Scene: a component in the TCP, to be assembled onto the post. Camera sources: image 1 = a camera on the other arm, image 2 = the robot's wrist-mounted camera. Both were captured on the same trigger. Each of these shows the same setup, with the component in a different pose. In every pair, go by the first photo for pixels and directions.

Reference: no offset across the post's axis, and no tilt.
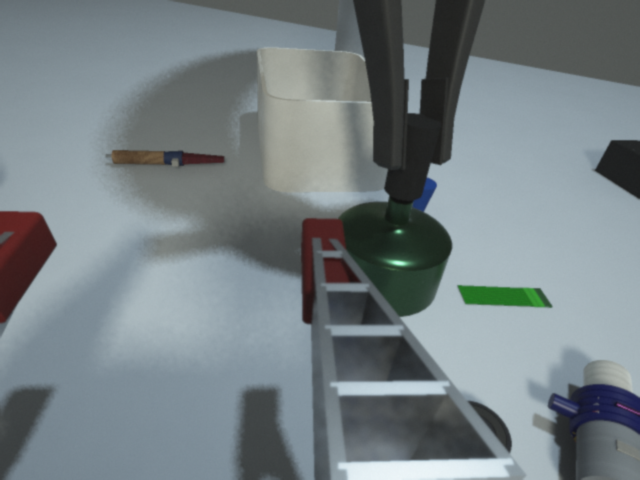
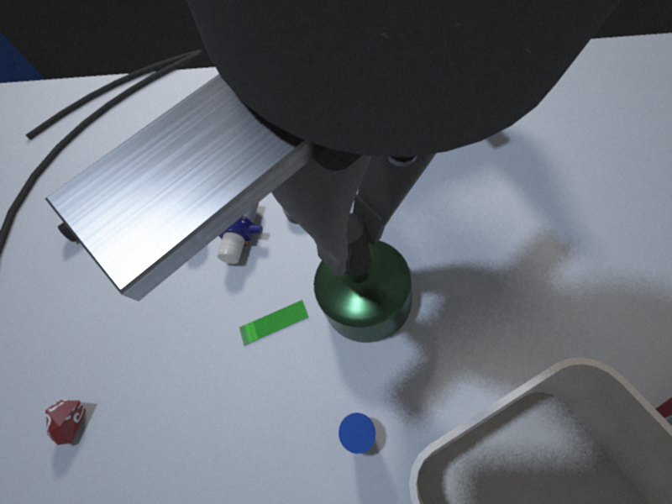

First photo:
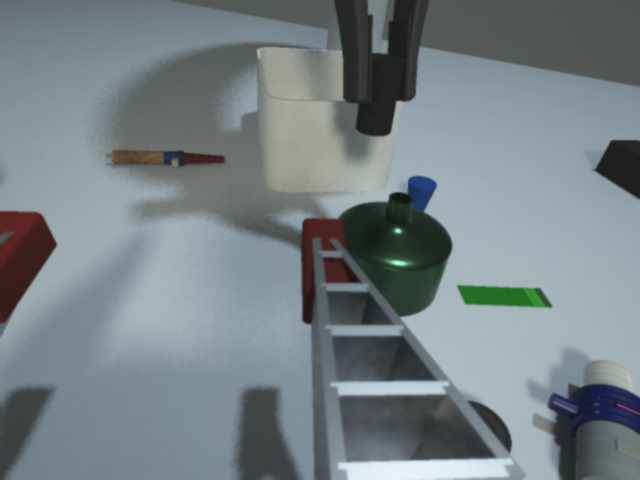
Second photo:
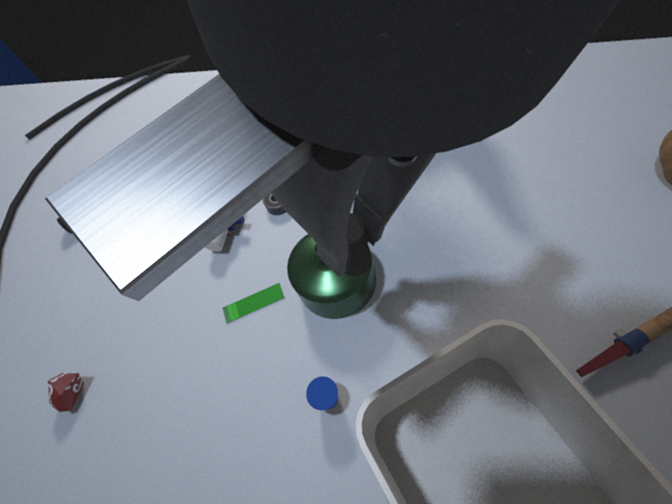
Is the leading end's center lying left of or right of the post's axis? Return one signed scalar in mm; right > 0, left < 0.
-19
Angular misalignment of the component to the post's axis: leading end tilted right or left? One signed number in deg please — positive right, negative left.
1
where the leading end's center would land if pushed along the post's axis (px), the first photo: (366, 167)
